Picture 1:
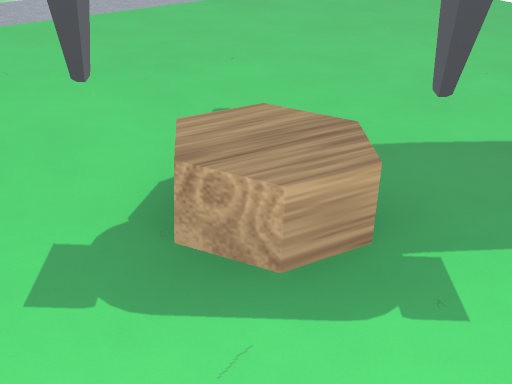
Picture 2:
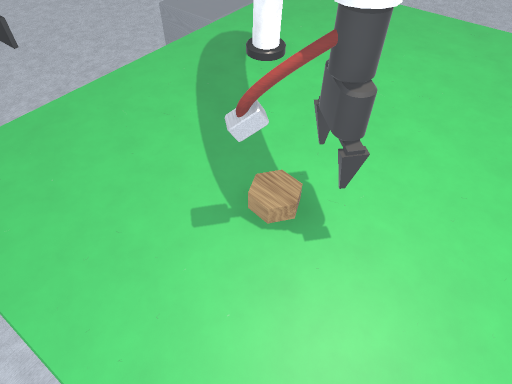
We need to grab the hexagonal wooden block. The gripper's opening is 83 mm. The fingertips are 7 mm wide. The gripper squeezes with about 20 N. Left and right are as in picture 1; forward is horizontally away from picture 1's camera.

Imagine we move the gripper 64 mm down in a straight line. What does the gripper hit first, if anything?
Nothing
